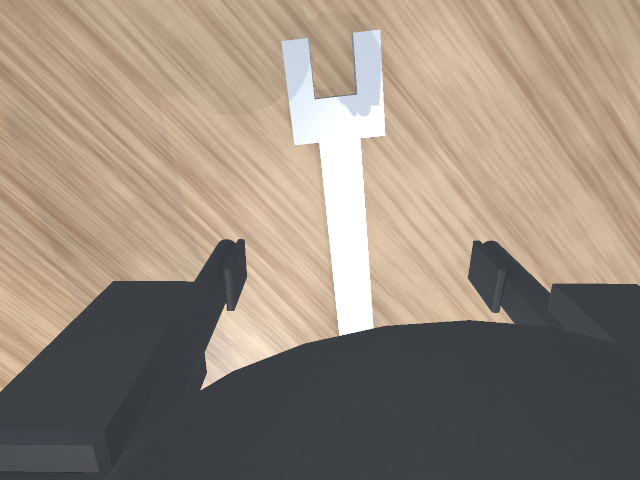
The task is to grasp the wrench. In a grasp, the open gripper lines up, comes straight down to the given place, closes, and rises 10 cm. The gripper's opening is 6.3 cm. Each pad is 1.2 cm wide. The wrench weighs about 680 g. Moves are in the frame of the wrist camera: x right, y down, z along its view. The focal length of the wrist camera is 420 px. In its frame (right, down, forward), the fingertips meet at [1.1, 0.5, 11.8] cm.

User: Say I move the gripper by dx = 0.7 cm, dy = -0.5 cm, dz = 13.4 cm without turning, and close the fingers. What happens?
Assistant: It's held firmly, and lifts cleanly.

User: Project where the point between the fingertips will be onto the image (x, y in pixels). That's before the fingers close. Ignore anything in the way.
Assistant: [348, 239]

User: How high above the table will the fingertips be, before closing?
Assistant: 0.6 cm

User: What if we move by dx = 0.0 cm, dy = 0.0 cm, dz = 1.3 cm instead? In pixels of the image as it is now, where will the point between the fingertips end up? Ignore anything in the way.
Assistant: [352, 256]

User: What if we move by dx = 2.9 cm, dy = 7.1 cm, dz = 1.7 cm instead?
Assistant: [444, 475]

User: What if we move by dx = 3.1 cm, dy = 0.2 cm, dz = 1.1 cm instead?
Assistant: [455, 263]

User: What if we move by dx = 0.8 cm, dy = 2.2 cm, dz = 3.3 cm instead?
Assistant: [371, 316]

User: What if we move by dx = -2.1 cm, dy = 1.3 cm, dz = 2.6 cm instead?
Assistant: [290, 292]

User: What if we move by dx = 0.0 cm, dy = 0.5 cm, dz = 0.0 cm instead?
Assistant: [357, 277]

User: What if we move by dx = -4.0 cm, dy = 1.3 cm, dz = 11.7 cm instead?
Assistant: [266, 272]

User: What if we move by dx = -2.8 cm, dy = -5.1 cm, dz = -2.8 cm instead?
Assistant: [237, 26]
